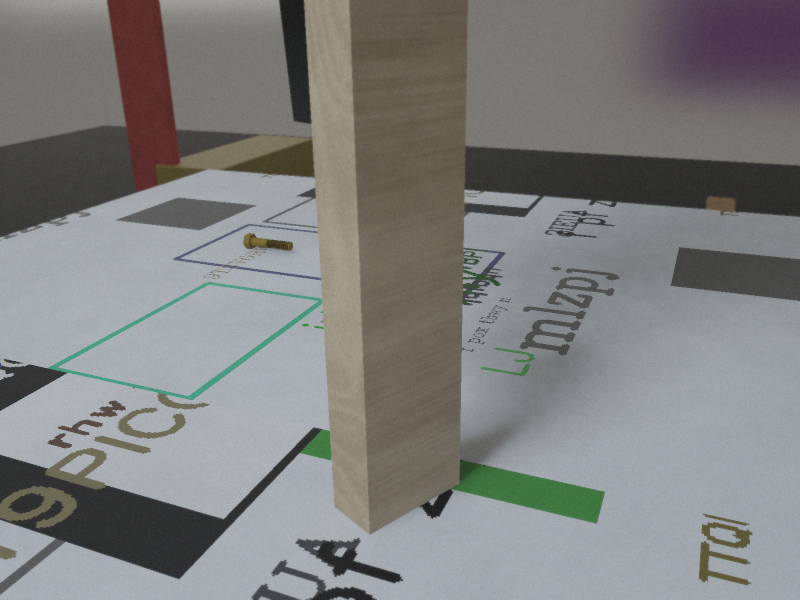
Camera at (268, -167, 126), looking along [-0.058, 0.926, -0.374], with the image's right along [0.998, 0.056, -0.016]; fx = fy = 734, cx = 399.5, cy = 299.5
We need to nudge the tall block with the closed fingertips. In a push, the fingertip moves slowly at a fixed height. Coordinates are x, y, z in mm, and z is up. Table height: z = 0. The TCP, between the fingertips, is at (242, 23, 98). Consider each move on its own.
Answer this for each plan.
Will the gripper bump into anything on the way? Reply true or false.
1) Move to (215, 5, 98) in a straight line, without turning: false
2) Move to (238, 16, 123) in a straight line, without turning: false
